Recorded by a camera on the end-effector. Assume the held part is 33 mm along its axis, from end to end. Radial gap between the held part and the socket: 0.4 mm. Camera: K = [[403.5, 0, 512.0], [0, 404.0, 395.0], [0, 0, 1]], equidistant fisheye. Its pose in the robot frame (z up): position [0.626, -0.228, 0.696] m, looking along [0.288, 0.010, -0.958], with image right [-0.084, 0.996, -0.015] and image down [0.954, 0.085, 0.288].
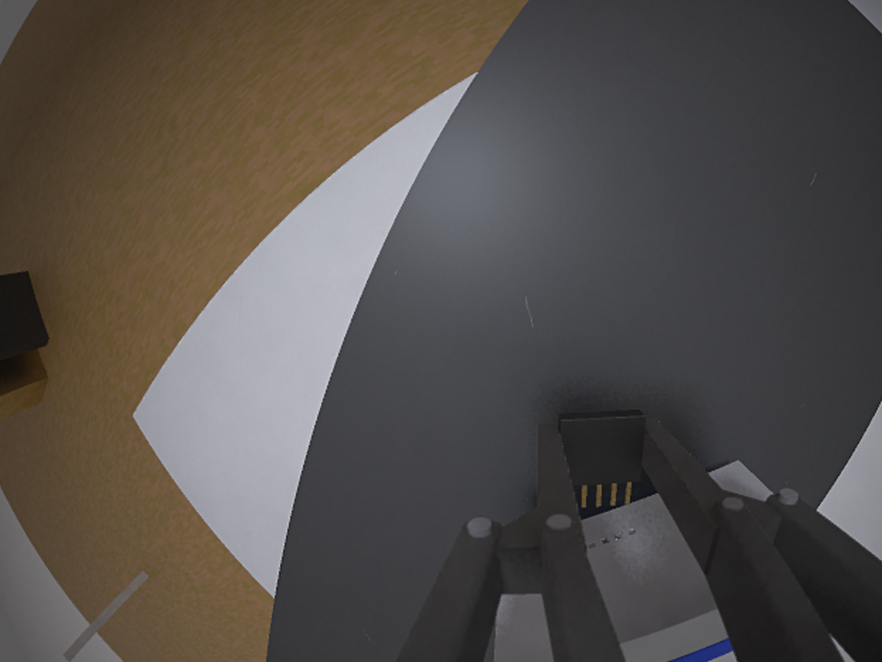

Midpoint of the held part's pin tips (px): (598, 505)
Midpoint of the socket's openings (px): (605, 540)
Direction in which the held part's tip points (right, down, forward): [0.05, 0.95, 0.31]
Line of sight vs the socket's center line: 51°
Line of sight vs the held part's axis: 56°
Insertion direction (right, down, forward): [0.35, 0.90, 0.26]
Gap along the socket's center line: 13.0 mm
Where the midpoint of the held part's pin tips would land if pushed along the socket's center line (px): (607, 533)
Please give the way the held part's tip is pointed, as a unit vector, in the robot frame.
[0.99, 0.13, -0.02]
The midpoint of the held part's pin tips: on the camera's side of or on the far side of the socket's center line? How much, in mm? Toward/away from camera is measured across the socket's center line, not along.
Far side, 3.8 mm
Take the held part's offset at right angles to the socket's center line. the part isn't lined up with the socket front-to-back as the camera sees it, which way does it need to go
forward, toward the camera
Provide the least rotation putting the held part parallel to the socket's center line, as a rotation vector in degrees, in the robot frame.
[1, -1, 18]
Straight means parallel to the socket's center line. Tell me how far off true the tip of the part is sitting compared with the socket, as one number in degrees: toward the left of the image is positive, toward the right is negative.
18°
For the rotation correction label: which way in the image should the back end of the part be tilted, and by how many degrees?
Left, 18°
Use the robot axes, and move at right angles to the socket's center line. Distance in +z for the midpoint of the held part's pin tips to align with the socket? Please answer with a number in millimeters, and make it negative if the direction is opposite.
3.8
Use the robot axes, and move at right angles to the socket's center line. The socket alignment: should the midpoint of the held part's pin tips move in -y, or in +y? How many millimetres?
-y, 1.4 mm
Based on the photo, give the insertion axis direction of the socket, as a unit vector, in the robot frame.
[0.90, 0.43, 0.00]
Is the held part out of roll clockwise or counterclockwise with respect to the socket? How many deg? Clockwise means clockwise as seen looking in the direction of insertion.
0°
